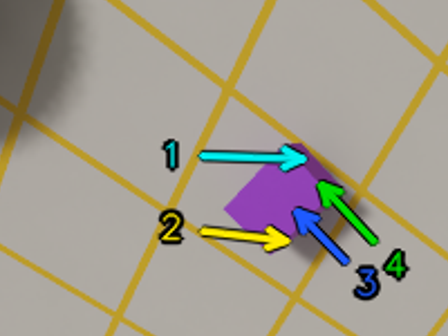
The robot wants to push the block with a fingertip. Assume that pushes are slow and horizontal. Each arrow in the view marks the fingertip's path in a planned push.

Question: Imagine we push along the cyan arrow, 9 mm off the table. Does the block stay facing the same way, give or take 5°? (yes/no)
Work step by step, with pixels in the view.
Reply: The push goes from (202, 155) to (301, 159).
In the view, it goes mostly right.
The center of mass is at (285, 199).
The push's line passes above the center of mass.
Pushing right, above the center of mass, turns it clockwise.
Answer: no
